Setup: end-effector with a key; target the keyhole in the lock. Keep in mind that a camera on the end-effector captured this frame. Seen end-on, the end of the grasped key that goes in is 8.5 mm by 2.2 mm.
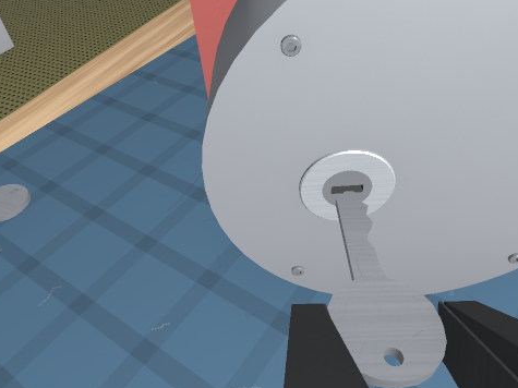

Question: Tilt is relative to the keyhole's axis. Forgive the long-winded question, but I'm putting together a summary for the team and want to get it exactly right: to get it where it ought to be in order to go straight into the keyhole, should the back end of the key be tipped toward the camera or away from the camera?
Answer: Away
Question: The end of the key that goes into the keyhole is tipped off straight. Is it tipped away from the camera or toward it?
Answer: away
